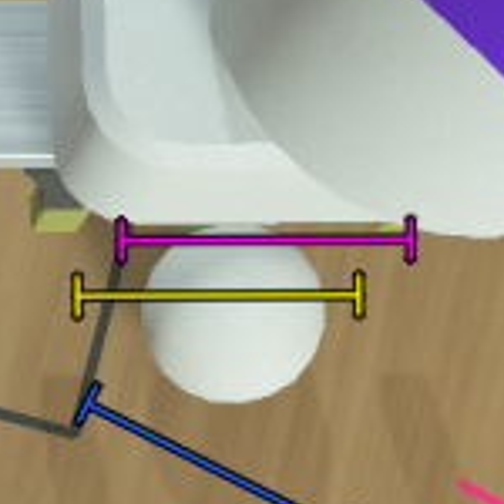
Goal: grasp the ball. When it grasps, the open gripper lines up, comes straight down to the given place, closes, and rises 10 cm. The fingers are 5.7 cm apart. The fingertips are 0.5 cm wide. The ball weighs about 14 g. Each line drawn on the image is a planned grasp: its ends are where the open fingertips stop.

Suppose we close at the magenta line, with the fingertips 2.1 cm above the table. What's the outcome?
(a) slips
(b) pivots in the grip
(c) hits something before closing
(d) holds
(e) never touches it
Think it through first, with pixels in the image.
Open fingertips: [121, 240] and [410, 239]
Way in: clear.
The fingers overlap it by 0.9 cm from their tips.
They meet a corner or a slope.
That's too steep for friction to hold.
Answer: a
